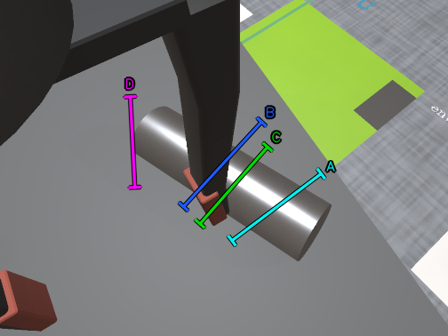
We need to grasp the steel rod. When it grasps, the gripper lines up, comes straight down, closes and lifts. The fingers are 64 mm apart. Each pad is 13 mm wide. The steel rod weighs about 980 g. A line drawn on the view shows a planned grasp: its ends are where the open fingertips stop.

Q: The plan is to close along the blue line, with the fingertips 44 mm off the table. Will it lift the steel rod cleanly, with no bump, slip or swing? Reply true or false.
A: false
